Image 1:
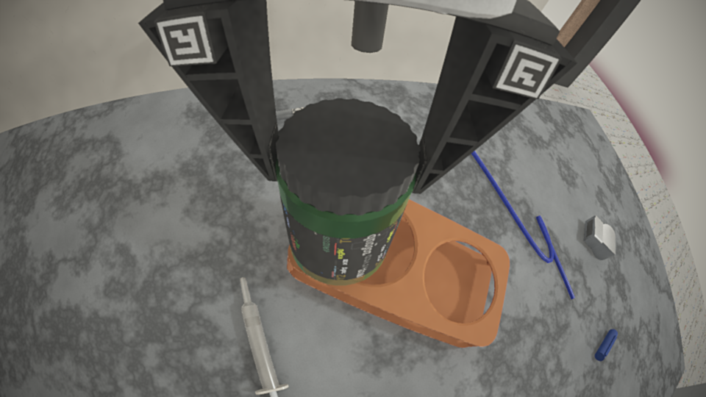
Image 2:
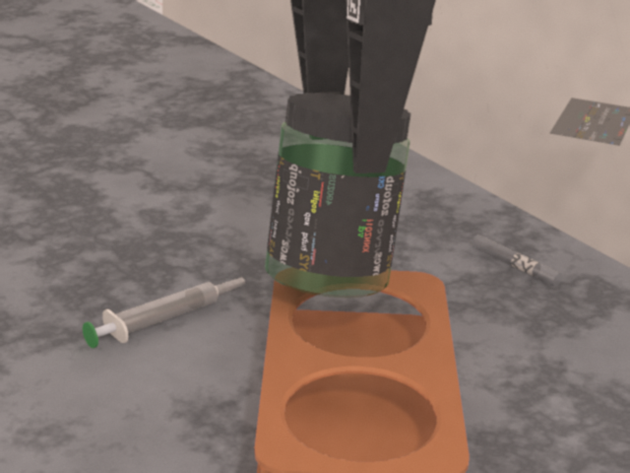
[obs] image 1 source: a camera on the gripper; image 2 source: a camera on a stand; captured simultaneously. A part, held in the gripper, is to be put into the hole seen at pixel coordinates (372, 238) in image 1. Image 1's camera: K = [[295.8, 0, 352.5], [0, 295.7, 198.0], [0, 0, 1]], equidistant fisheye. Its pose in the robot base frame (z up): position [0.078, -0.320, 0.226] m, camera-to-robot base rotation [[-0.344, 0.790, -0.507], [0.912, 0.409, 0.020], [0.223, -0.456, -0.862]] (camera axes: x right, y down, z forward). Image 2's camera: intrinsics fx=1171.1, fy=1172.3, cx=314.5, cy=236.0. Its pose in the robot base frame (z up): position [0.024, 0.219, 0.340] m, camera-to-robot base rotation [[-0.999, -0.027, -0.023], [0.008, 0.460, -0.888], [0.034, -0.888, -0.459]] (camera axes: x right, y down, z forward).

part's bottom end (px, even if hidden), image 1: (338, 240)
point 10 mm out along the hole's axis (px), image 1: (377, 233)
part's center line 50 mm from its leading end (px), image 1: (343, 196)
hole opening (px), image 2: (359, 318)
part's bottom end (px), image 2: (326, 276)
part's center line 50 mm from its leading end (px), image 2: (339, 184)
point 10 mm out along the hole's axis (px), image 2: (360, 301)
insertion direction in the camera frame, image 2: [-0.03, 0.89, 0.46]
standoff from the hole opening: 11 mm
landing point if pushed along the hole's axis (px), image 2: (325, 294)
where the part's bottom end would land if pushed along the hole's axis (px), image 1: (336, 245)
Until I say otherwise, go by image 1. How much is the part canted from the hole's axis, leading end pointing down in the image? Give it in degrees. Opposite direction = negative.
9
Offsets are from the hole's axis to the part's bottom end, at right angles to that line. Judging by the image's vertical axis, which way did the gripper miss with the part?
Down
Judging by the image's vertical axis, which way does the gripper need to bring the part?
Up
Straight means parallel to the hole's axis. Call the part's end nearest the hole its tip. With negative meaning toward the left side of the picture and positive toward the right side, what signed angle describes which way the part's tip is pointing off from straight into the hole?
+8°
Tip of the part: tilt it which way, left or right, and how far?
8° to the left
